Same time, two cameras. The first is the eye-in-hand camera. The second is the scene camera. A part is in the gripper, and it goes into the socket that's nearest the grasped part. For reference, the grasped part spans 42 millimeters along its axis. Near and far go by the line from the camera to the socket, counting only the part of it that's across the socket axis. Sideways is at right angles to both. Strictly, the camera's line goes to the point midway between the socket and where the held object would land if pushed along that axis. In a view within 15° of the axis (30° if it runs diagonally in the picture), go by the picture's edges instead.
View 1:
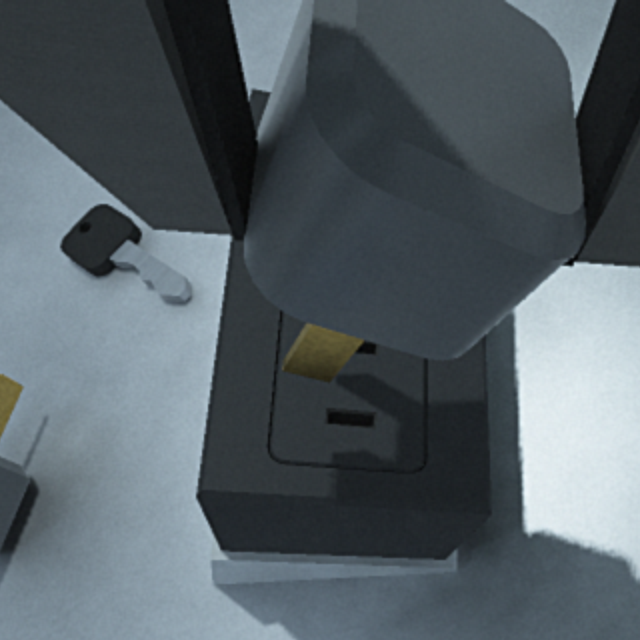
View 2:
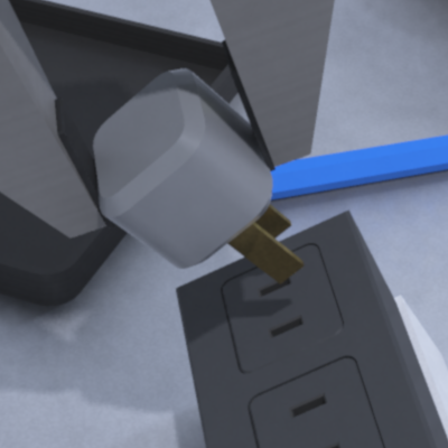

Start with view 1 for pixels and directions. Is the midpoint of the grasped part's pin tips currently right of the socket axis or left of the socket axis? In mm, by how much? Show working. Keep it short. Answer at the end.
Leading end at [309, 331], socket at [353, 381]
Gap along the axis ≈ 12.5 mm
Pushed straight in, it lands at [307, 376]
Its miss has a component of 45.8 px left
Scale that way ≈ 6.68 px/mm
Offset = 45.8 / 6.68 = 6.9 mm
Answer: Left, 6.9 mm
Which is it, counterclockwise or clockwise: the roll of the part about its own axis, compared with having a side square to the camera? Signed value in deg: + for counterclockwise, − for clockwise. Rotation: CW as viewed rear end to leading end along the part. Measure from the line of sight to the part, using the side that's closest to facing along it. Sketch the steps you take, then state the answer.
Across its leading end, its midline runs from [285, 324] to [331, 338]
Square to the camera, that would run from [288, 317] to [329, 345]
So it's rolled about 23° counterclockwise
Answer: 23
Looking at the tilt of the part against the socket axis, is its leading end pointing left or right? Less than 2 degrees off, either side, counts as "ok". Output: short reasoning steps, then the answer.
Leading end at [309, 331]
30 mm back along its center line: [410, 175]
If it were straight, that would be at [315, 148]
The difference has a component of 97.6 px right
At about 11.07 px/mm, that's 97.6 / 11.07 = 8.8 mm
Its rear end leans asin(8.8 / 30) = 17° that way, so its leading end points left
Answer: Left
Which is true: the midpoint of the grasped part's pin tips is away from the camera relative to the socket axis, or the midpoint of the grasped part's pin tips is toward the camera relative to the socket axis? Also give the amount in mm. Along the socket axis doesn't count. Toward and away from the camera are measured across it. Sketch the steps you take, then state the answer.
View 1: leading end at [309, 331], socket at [353, 381]
View 2: leading end at [286, 252], socket at [279, 306]
Let g be the gap along the axis, d the offset away from view 1's camera, and s the offset to the right in view 1
s ≈ -6.9 mm
In view 1 it looks 5.3 mm out along the axis: 0.48 g + 0.87 d + 0.06 s = 5.3
In view 2 it looks 8.4 mm out along the axis: 0.74 g - 0.66 d + 0.15 s = 8.4
Solving: g = 12.5 mm, d = -0.3 mm
Answer: Toward, 0.3 mm
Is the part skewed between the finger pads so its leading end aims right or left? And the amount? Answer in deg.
Left, 24 degrees
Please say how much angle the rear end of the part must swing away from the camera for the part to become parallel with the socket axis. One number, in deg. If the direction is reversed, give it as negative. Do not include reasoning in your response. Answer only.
-1
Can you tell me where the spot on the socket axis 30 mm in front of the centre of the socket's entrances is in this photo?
[375, 251]
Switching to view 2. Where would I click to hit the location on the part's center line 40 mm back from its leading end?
[145, 139]
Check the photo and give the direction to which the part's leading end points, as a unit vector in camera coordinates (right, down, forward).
[0.59, 0.46, 0.66]
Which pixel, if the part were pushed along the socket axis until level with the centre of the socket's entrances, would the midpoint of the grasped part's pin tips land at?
[309, 292]
